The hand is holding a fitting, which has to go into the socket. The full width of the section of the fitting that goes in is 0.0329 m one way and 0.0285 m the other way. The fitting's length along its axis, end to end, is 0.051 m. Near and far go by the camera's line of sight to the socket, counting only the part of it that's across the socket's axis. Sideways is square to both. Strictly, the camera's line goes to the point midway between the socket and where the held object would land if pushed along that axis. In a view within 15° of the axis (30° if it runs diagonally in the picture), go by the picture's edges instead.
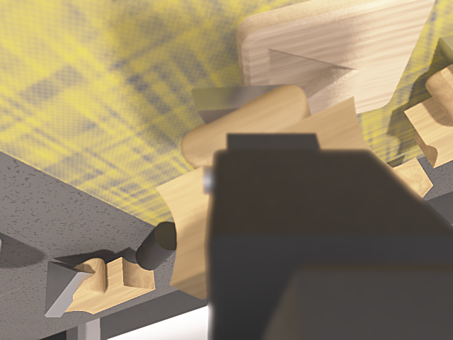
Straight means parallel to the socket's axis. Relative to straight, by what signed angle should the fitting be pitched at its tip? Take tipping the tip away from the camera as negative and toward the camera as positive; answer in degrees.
+5°
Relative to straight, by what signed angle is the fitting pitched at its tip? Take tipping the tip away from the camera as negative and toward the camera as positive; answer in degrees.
-5°
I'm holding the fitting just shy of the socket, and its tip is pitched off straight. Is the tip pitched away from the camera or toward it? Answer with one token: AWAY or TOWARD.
AWAY
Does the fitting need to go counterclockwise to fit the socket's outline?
No
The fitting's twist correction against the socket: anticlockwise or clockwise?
The twist correction is clockwise.
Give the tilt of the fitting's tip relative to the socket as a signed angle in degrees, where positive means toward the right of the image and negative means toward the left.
-3°
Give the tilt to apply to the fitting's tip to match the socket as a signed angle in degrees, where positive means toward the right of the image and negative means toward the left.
+3°
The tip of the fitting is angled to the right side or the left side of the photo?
It is angled to the left side.
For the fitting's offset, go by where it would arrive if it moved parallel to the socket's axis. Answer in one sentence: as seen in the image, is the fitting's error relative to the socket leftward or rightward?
Its error is leftward.
